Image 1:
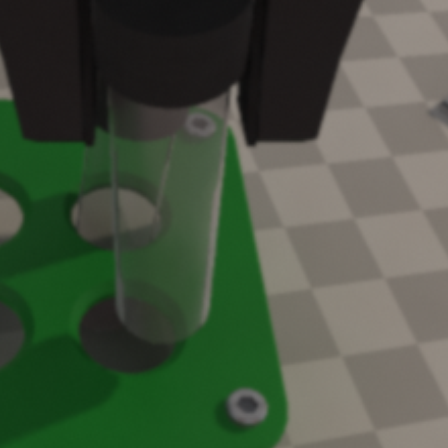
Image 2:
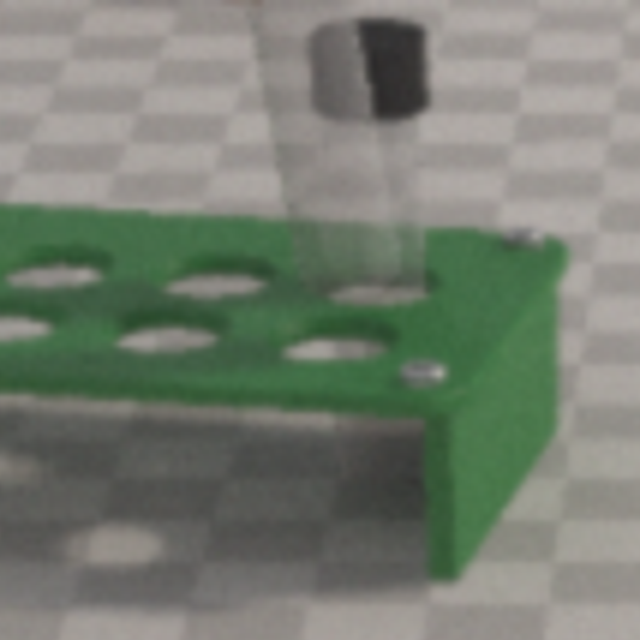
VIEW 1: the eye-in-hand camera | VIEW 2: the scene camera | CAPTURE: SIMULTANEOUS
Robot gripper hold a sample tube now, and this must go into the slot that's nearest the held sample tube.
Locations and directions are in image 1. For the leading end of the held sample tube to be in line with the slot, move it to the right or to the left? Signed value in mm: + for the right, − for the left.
-3.5
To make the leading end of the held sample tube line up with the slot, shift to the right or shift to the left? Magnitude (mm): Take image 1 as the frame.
Left, 3.5 mm
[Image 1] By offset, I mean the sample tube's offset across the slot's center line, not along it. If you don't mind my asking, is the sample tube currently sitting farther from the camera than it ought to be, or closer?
closer
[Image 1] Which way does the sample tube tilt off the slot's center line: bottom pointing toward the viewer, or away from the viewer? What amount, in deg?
Away, 6°
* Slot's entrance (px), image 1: [128, 326]
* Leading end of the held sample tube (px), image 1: [162, 307]
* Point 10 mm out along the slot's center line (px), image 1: [138, 276]
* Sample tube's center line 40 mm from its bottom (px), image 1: [170, 59]
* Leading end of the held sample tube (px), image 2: [352, 280]
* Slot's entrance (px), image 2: [334, 337]
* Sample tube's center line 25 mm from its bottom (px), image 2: [307, 50]
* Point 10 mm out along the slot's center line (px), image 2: [330, 246]
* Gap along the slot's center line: 7.2 mm
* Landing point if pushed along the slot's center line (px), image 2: [355, 346]
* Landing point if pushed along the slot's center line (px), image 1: [154, 341]
